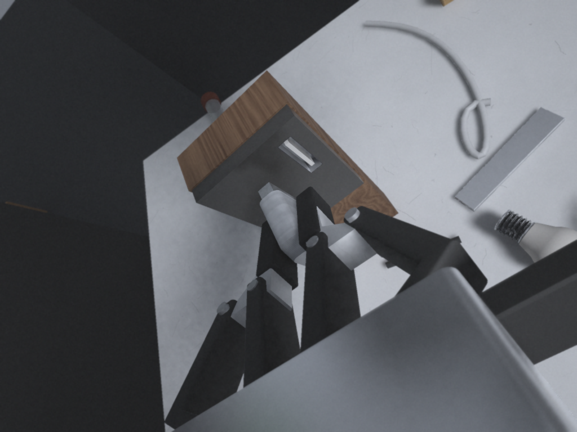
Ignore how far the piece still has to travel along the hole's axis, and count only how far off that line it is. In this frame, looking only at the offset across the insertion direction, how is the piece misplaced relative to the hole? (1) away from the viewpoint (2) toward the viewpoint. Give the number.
1
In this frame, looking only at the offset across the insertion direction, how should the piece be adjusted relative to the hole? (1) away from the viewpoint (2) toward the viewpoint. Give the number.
2
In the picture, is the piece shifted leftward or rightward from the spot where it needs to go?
It's shifted leftward.
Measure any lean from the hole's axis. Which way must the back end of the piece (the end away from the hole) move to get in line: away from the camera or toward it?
Away from the camera
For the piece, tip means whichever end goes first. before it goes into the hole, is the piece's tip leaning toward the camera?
no
